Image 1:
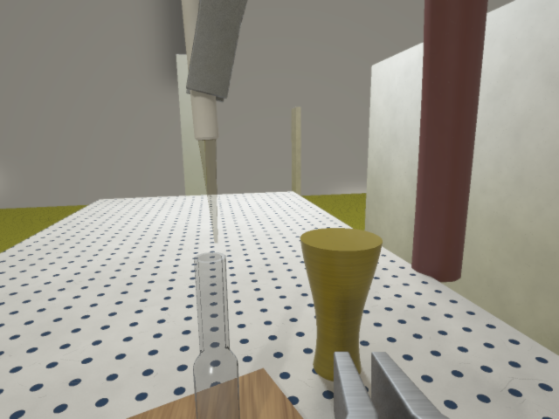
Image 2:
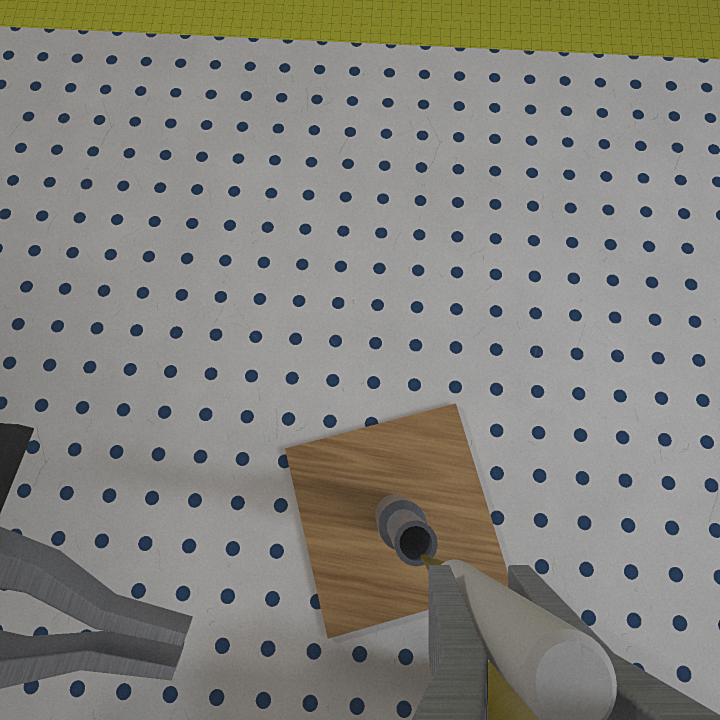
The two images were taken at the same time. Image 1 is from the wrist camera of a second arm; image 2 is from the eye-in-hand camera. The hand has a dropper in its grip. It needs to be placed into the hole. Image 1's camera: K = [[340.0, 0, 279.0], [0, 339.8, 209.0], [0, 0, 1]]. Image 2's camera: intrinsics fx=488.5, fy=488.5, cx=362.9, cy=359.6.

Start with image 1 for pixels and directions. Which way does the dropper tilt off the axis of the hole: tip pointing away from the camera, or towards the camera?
Towards
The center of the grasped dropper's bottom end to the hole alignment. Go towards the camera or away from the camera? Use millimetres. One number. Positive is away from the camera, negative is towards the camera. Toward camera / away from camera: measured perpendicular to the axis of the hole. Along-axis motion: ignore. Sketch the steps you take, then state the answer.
Tip at (216, 242), hole at (209, 257)
Gap along the axis ≈ 6.1 mm
Pushed straight in, it lands at (216, 255)
Its miss has a component of 1.2 px away from the camera
Scale that way ≈ 0.72 px/mm
Offset = 1.2 / 0.72 = 1.7 mm
Answer: -1.7
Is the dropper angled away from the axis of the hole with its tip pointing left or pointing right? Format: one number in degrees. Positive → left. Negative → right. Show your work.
Tip at (216, 242)
50 mm back along its center line: (206, 130)
If it were straight, that would be at (210, 130)
The difference has a component of 4.5 px left
At about 2.39 px/mm, that's 4.5 / 2.39 = 1.9 mm
Its rear end leans asin(1.9 / 50) = 2° that way, so its tip points right
Answer: -2
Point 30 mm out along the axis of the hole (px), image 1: (206, 191)
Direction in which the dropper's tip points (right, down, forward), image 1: [0.05, 0.98, 0.18]
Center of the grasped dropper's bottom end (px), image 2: (422, 556)
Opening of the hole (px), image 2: (415, 543)
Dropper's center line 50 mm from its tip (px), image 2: (458, 587)
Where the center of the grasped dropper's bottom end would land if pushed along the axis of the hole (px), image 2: (420, 553)
